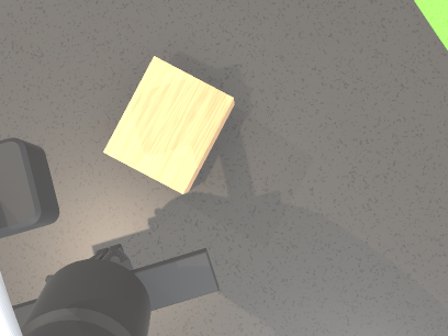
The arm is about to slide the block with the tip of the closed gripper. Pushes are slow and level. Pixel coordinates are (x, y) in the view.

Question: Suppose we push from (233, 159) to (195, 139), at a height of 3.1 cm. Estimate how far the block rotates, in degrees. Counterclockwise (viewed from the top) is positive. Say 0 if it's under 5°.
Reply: 0
